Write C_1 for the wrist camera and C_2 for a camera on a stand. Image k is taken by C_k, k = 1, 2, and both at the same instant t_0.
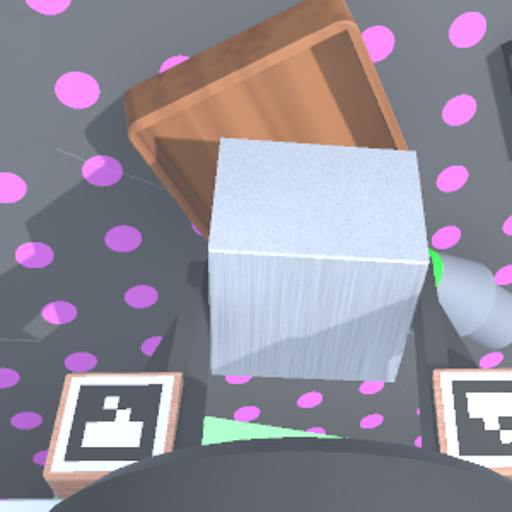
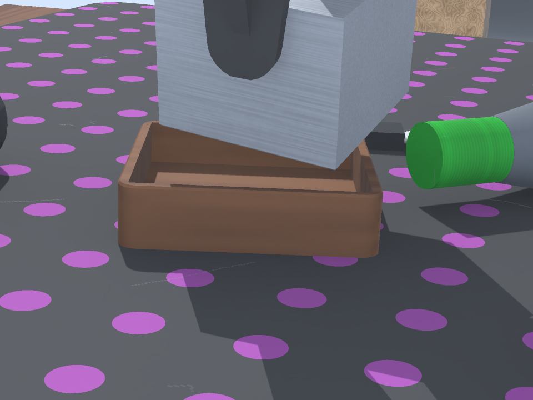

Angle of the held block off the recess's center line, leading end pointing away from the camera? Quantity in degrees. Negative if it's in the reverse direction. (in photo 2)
13.1
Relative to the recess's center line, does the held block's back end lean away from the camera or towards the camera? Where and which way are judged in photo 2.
towards
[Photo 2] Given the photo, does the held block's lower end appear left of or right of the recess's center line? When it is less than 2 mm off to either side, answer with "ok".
right
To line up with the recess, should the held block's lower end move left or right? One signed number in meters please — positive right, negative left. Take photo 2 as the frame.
-0.0064
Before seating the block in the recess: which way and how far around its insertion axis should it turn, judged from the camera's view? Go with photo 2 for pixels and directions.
counterclockwise 26.9°
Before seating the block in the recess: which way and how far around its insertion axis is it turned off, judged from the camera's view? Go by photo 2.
clockwise 26.9°
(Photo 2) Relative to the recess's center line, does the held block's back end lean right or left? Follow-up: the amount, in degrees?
1.4° left
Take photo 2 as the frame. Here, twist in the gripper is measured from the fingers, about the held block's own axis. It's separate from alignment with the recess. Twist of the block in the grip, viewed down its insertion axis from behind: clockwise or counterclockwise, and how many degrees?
Clockwise 6.8°
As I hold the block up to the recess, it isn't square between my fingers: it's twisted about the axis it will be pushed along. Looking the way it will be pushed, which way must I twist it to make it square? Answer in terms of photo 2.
Counterclockwise
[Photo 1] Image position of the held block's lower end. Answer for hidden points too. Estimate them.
(311, 212)
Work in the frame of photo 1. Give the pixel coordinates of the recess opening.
(286, 163)
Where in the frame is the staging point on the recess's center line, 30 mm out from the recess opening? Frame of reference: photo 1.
(322, 270)
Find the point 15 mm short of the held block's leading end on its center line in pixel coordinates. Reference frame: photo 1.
(311, 271)
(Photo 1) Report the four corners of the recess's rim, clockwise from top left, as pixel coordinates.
(135, 133), (347, 29), (414, 188), (239, 270)
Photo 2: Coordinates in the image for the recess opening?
(251, 154)
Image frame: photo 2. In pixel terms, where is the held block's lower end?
(288, 108)
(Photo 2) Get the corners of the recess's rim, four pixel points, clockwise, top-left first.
(151, 122), (352, 130), (372, 192), (128, 182)
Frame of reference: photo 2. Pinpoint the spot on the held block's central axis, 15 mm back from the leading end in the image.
(290, 33)
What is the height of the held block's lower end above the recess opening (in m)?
0.0088
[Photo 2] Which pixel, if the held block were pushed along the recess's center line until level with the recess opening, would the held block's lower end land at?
(285, 154)
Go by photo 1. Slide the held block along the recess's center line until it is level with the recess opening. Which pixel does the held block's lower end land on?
(301, 184)
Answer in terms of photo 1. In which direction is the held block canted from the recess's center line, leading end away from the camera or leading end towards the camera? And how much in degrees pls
0.4° towards
